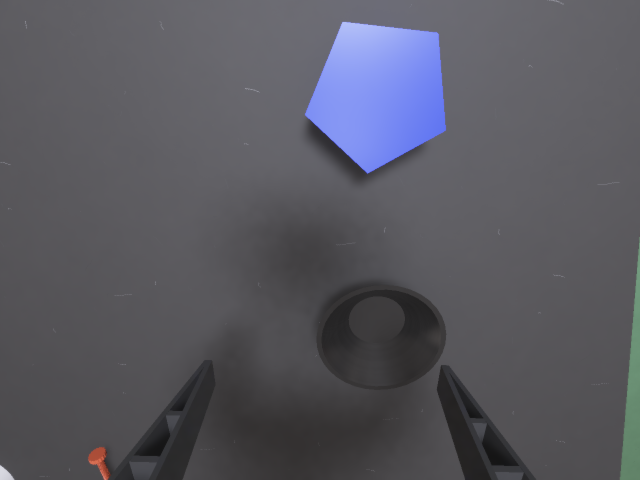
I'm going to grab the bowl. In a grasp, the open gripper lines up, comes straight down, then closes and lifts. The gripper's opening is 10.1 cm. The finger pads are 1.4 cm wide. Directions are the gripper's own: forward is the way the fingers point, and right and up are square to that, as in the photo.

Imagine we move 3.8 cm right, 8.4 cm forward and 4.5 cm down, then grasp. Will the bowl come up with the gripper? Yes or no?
Yes

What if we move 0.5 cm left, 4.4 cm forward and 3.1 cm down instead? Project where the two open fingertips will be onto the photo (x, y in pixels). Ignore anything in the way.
[233, 358] and [403, 362]

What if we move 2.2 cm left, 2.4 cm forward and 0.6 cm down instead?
[187, 346] and [381, 351]

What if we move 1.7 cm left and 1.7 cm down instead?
[181, 399] and [396, 404]
